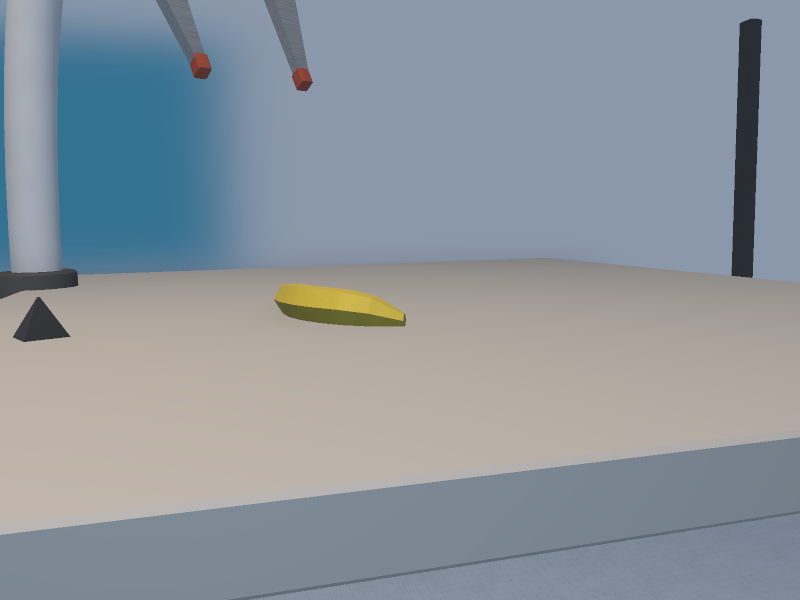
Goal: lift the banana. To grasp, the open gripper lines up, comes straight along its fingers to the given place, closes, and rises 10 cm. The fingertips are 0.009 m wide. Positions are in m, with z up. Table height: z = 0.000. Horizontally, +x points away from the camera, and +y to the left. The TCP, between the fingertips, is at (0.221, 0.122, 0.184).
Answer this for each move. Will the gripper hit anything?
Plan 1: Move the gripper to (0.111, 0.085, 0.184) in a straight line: No
